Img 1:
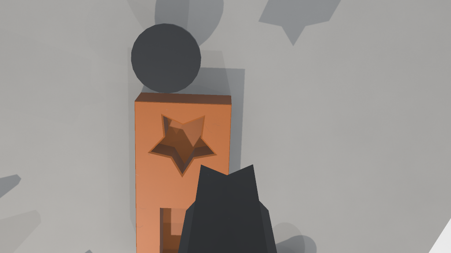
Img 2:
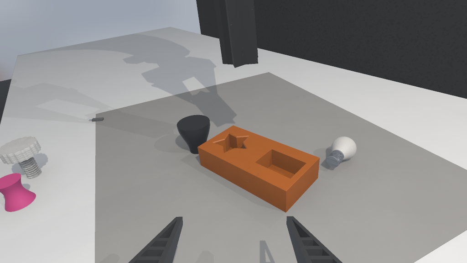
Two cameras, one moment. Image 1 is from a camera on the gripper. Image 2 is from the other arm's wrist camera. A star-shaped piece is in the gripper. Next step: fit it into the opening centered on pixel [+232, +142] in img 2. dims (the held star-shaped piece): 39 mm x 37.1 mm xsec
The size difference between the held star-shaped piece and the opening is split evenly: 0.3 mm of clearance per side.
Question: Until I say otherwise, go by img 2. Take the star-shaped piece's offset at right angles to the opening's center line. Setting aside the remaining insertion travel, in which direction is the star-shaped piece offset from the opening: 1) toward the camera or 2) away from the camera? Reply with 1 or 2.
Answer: 2
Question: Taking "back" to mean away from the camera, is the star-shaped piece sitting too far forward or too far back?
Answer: too far back
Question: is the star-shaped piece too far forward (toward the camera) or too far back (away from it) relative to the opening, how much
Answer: too far back, 20.0 mm
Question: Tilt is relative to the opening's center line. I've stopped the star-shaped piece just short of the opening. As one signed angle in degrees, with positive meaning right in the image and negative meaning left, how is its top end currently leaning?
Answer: -2°
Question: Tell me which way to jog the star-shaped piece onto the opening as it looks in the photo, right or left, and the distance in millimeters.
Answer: Left, 18.7 millimeters
